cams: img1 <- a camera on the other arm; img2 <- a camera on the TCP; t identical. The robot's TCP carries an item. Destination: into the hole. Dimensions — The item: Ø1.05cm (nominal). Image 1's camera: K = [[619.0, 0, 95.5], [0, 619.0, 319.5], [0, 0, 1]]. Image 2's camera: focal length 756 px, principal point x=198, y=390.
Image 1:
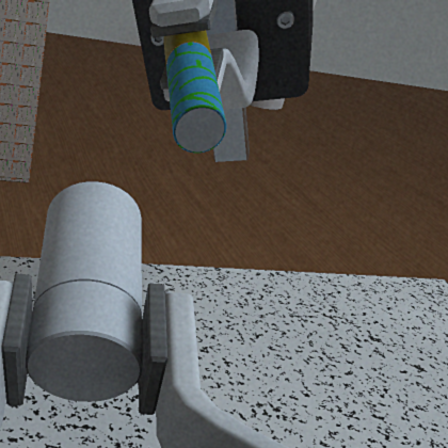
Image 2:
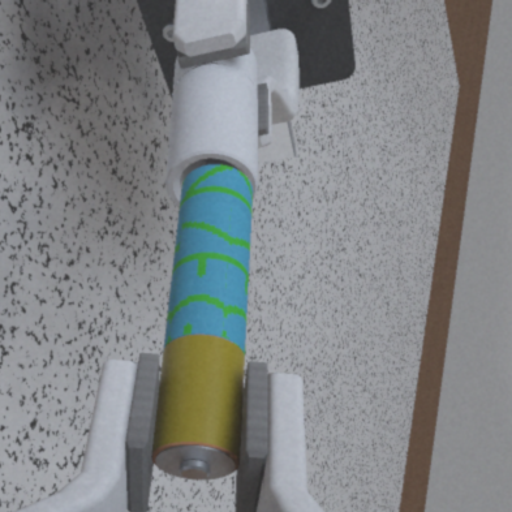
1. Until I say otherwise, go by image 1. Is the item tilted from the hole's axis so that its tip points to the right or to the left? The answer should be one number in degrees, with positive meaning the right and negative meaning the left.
1

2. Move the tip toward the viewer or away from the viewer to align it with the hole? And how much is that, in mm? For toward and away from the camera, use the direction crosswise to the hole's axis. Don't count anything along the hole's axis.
Away, 3.7 mm

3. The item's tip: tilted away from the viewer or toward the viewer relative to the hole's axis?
Toward

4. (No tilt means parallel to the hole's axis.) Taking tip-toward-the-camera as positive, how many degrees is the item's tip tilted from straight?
2 degrees
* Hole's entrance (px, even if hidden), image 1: x=94, y=219
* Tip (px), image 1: x=199, y=130
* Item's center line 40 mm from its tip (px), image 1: x=186, y=45
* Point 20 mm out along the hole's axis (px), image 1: x=98, y=155
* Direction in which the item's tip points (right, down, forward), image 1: [-0.03, 0.73, -0.69]
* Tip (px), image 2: x=217, y=189
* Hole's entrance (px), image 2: x=211, y=187
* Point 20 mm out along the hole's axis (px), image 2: x=208, y=272
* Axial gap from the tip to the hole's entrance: 21.3 mm
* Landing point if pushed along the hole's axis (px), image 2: x=220, y=93
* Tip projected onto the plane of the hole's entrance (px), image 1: x=208, y=198
